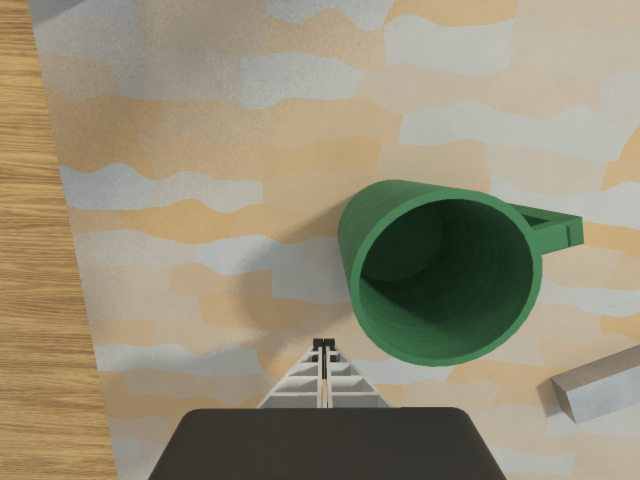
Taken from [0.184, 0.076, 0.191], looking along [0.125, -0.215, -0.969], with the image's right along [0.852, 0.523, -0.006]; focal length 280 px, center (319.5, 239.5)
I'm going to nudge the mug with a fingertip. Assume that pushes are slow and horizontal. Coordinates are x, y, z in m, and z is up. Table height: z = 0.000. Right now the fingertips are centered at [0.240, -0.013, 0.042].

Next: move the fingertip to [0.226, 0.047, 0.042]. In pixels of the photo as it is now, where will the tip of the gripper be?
[359, 254]

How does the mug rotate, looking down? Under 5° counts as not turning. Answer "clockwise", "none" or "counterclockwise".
clockwise
